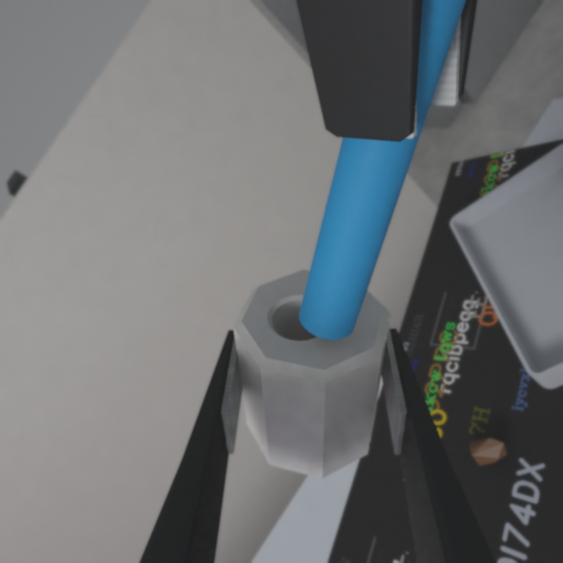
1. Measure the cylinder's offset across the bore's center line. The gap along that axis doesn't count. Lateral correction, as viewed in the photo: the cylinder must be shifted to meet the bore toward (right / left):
Left

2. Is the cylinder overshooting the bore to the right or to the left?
right

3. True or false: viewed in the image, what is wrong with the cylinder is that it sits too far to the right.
True

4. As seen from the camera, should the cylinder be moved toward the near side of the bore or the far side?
far

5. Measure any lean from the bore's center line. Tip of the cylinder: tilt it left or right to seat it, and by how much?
Right by 11°

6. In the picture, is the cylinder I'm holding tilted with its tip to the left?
Yes

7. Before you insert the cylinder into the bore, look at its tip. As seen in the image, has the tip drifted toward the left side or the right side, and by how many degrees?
The left side, 11 degrees

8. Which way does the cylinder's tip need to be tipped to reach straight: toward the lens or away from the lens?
Away from the lens, by 5°.

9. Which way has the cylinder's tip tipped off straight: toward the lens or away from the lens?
Toward the lens, by 5°.

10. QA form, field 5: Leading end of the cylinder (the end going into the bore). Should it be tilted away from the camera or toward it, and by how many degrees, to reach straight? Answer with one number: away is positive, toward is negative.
5°
